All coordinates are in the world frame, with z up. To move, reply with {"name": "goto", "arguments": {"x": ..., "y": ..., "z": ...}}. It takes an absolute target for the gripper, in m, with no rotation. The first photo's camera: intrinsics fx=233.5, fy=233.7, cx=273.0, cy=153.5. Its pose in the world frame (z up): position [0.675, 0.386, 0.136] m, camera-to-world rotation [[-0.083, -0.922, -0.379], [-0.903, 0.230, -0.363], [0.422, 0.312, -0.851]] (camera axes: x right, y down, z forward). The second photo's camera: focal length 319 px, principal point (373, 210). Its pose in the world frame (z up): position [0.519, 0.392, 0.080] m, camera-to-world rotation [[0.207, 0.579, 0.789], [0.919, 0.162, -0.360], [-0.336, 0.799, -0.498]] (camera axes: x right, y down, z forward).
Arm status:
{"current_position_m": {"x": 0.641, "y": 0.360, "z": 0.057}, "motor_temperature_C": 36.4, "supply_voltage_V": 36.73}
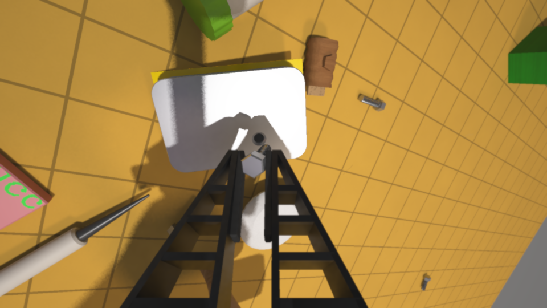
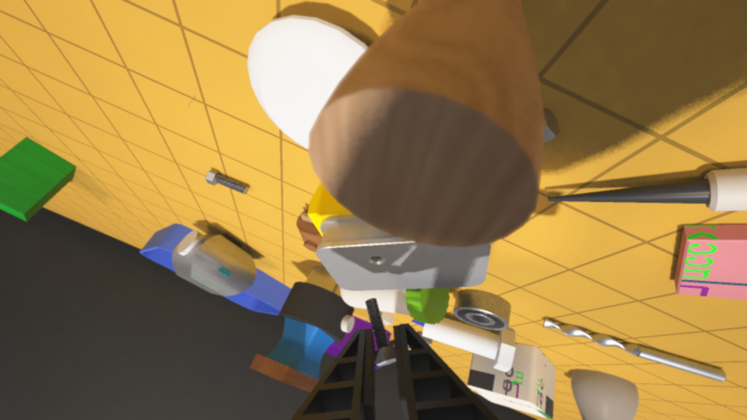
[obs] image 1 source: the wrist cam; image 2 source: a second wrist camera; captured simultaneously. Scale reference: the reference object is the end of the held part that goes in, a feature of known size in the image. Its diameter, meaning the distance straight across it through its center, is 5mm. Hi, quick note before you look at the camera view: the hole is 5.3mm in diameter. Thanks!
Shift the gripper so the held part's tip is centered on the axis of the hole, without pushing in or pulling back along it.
{"name": "goto", "arguments": {"x": 0.641, "y": 0.362, "z": 0.056}}
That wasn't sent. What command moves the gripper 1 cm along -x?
{"name": "goto", "arguments": {"x": 0.631, "y": 0.360, "z": 0.057}}
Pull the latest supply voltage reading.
36.73 V
